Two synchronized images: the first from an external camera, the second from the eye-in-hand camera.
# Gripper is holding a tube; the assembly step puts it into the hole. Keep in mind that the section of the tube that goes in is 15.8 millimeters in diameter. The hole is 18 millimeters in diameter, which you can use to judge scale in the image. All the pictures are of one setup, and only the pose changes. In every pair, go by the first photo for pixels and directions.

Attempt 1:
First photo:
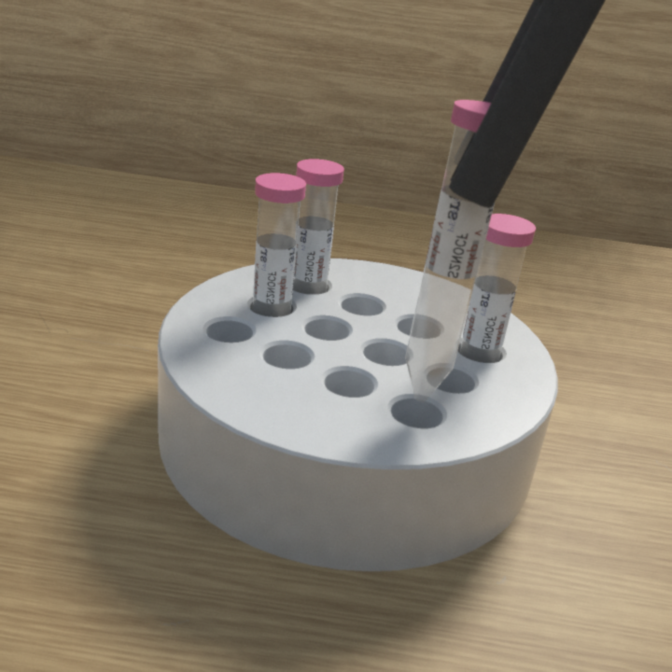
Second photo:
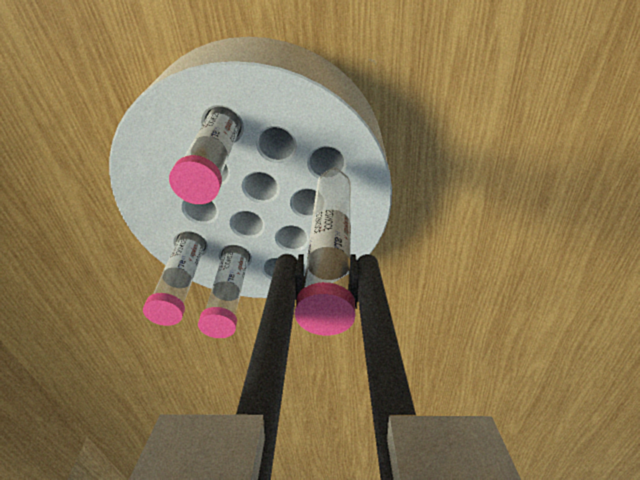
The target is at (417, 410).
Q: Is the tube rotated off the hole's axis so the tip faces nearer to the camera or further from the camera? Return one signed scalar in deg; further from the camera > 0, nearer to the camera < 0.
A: -3
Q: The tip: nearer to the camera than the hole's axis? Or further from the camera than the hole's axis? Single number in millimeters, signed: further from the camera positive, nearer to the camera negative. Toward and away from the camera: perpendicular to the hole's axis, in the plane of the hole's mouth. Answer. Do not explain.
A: -4.1
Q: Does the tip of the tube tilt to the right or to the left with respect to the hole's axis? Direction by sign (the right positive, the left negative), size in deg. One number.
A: -2
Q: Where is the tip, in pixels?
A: (420, 398)

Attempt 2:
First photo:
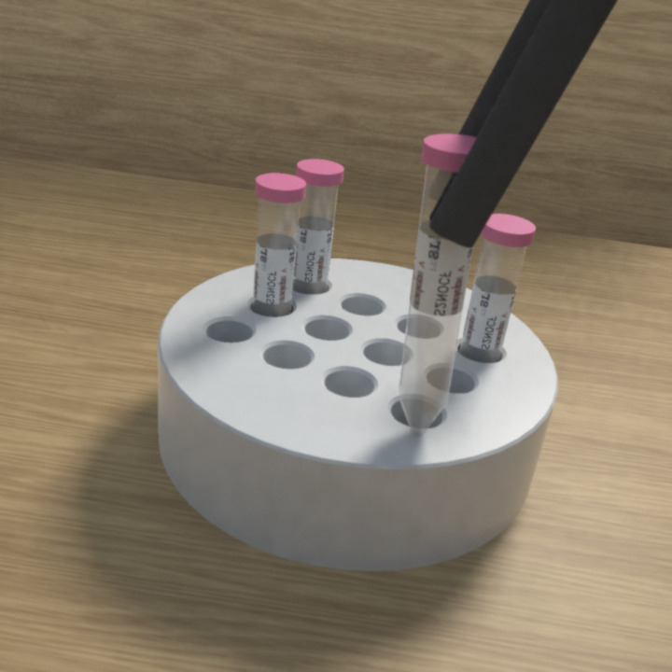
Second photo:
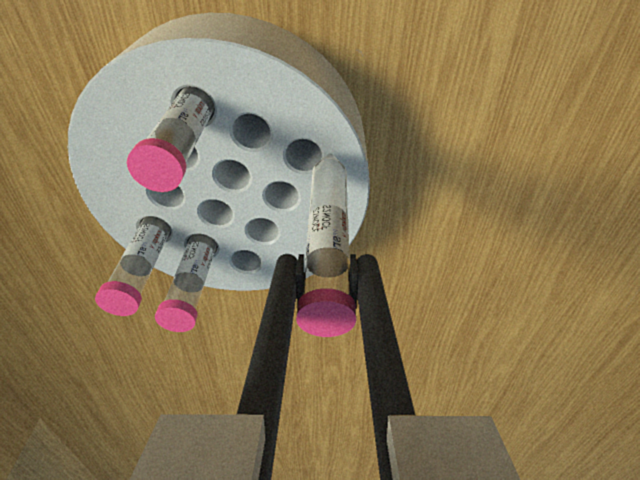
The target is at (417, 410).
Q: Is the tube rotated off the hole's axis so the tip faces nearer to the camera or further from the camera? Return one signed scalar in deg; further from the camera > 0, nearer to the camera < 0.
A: 0
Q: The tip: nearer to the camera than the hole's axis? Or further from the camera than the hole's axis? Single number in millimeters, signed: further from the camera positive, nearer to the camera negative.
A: -12.7
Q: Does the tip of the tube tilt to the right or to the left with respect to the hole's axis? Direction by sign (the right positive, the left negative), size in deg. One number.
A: +2
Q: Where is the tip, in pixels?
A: (417, 432)

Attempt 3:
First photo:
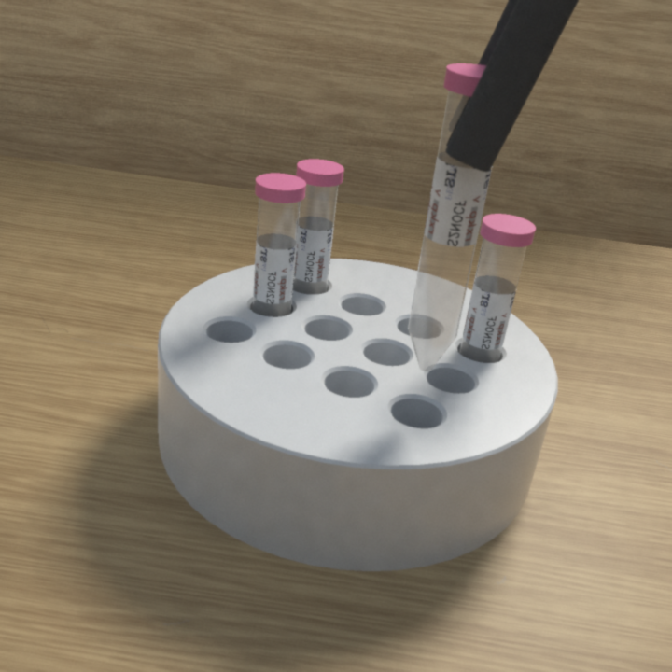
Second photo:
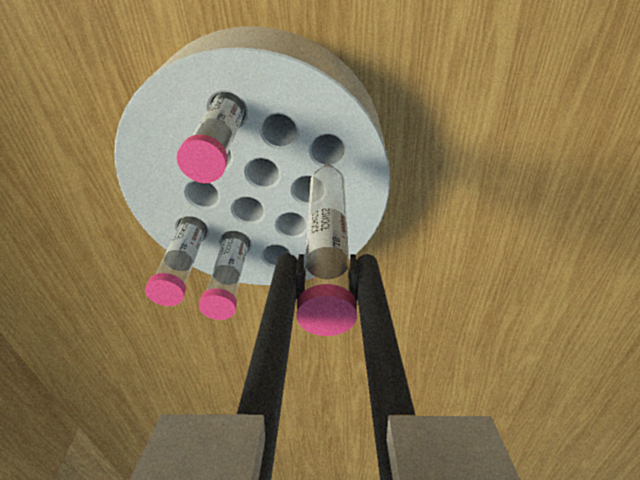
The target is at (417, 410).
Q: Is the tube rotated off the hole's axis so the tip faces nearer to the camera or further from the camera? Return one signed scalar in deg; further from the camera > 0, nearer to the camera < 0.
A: 0
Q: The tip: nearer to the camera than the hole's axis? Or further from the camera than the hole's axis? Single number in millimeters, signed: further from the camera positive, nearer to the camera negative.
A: 0.0
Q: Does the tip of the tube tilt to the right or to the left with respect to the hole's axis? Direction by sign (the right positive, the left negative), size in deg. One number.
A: 0
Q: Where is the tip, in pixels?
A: (425, 368)
